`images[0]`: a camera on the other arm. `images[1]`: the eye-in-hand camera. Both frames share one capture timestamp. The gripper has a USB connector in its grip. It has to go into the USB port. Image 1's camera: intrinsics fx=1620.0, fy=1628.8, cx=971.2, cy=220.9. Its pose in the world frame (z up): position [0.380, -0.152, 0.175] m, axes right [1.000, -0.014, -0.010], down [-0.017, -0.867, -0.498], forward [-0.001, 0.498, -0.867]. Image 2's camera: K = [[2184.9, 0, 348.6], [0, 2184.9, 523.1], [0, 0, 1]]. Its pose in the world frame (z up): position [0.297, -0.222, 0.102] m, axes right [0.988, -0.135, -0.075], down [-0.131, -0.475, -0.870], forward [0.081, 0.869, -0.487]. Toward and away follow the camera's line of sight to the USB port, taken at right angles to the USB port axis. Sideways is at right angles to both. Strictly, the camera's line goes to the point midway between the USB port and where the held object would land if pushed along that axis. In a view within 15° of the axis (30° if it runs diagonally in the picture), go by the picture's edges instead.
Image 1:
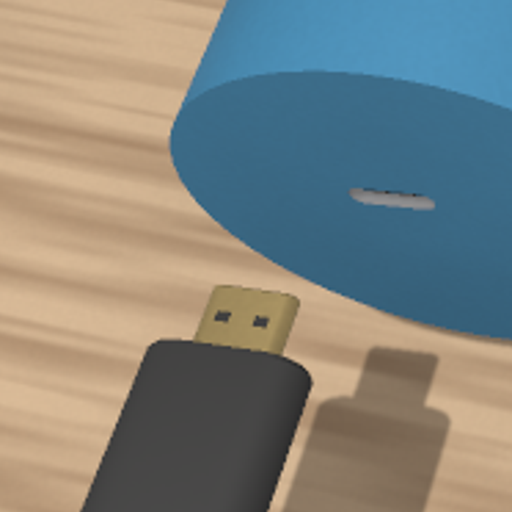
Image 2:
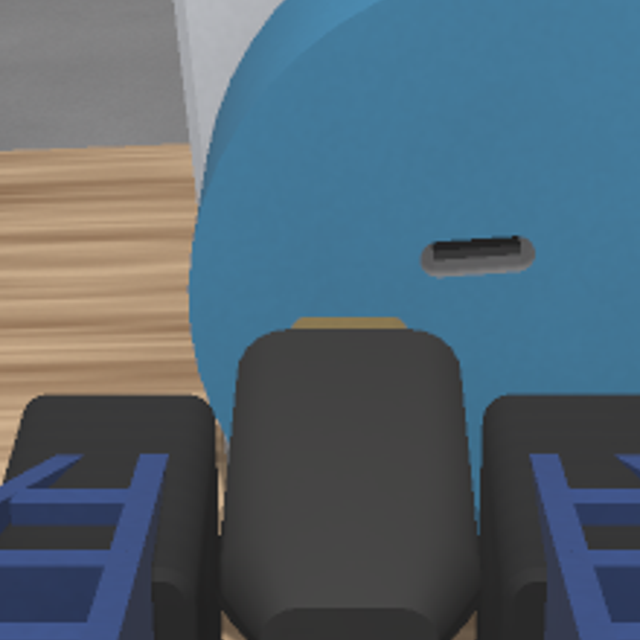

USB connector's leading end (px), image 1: [258, 293]
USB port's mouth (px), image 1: [391, 199]
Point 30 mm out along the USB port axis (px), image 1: [292, 486]
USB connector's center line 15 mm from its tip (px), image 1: [202, 440]
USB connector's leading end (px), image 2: [349, 331]
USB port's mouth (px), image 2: [477, 256]
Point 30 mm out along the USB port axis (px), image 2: [501, 437]
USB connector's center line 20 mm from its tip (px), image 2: [349, 463]
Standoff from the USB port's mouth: 11.6 mm
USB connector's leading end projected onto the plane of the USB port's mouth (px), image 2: [349, 268]
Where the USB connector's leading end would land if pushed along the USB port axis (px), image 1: [297, 190]
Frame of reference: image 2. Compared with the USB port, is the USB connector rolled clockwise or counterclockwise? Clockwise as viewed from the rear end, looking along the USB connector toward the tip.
Clockwise
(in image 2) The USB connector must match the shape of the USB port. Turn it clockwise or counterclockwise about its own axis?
Counterclockwise
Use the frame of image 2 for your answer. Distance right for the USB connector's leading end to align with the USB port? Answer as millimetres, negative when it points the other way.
+9.7
